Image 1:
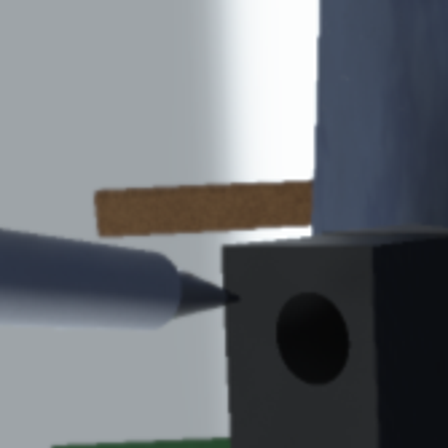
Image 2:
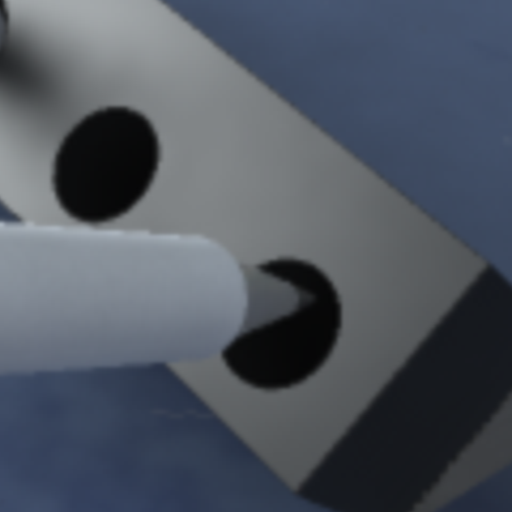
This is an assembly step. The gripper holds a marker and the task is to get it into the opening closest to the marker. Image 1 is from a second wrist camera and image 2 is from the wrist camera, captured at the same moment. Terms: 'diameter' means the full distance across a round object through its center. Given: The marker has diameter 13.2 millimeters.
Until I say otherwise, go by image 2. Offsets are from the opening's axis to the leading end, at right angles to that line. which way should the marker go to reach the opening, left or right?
left
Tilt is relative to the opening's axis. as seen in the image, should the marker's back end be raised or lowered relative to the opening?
it should be raised.
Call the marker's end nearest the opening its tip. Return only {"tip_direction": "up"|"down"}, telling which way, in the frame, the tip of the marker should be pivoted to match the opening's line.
{"tip_direction": "down"}
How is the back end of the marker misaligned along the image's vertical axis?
Tilted down
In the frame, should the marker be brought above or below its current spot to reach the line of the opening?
Above
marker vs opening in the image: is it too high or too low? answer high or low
low
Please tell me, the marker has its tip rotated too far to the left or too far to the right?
Too far to the right.
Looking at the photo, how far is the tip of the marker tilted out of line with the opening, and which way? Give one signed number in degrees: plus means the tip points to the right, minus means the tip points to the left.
3°
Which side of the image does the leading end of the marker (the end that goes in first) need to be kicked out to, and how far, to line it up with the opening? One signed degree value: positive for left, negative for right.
3°
